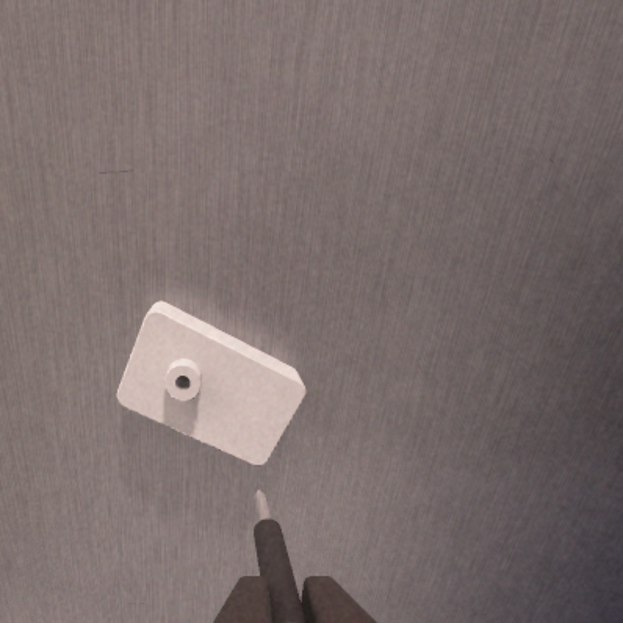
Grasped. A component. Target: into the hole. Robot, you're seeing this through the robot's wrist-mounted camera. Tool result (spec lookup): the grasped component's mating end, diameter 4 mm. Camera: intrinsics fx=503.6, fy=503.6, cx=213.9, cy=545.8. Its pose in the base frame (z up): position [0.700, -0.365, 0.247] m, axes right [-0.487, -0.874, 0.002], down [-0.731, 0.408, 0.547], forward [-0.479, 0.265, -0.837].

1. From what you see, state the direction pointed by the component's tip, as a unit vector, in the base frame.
[-0.06, 0.04, -1.00]

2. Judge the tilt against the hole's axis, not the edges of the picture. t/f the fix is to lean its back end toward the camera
false

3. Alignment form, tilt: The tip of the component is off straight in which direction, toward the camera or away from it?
The tip is off straight by 4° away from the camera.

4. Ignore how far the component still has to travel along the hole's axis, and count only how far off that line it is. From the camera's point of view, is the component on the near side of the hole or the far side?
The far side.

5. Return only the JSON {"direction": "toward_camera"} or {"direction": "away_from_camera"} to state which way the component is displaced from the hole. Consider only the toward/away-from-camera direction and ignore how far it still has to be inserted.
{"direction": "away_from_camera"}

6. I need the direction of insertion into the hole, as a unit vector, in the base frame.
[0.00, 0.00, -1.00]

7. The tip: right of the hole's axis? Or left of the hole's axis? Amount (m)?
Right, 0.0289 m

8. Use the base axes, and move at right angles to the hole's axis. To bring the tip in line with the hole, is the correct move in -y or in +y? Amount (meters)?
+y, 0.0119 m
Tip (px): (258, 490)
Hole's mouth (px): (182, 383)
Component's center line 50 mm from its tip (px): (272, 557)
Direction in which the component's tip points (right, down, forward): [-0.01, -0.49, 0.87]
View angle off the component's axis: 24°
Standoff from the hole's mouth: 0.0408 m
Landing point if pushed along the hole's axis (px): (251, 449)
